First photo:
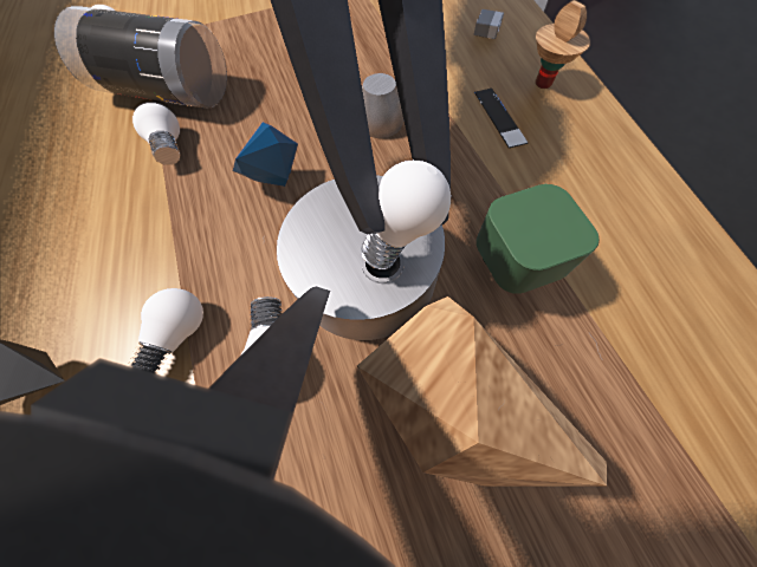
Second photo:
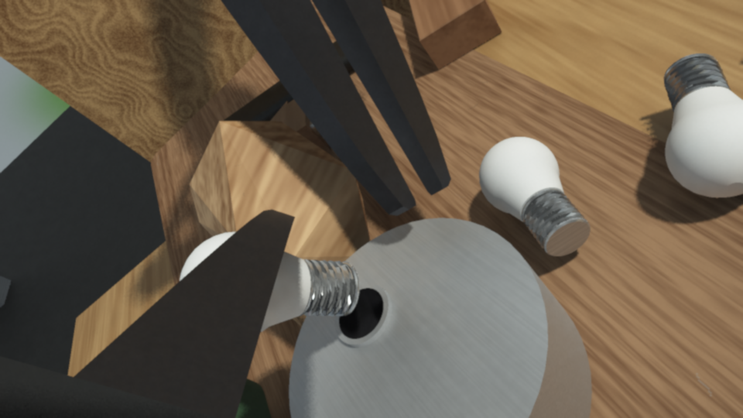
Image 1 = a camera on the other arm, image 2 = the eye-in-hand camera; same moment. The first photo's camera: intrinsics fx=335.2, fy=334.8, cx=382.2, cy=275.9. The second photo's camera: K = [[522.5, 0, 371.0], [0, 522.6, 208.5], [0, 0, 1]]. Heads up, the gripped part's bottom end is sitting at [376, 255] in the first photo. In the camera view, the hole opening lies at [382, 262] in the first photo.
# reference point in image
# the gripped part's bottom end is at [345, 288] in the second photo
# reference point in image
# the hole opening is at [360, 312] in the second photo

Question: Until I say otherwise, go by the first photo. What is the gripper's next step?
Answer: Tilt the gripped part's rear end 26° left and 12° towards the camera, pivoting on its leading end. Move the gripped part 2.7 mm right and 2.2 mm away from the camera. Then slide it straight in.
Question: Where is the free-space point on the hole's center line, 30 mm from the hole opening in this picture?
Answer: [381, 229]
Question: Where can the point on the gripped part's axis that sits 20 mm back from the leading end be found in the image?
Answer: [395, 226]
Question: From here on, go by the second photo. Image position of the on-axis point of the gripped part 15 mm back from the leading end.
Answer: [302, 287]
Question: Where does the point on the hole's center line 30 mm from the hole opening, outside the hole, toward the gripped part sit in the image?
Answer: [301, 271]
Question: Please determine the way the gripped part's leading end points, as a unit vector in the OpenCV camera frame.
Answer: [0.82, 0.11, 0.56]
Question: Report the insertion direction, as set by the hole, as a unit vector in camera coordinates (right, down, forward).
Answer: [0.56, 0.53, 0.64]
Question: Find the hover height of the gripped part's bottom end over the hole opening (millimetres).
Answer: 11.3
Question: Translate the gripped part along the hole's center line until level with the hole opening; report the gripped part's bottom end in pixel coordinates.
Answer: [366, 303]
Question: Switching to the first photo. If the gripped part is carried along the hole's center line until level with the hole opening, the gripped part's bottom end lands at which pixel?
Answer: [377, 266]
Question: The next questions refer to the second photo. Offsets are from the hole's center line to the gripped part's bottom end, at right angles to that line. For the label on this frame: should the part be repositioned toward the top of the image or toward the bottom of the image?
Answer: Bottom
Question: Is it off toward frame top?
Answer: Yes
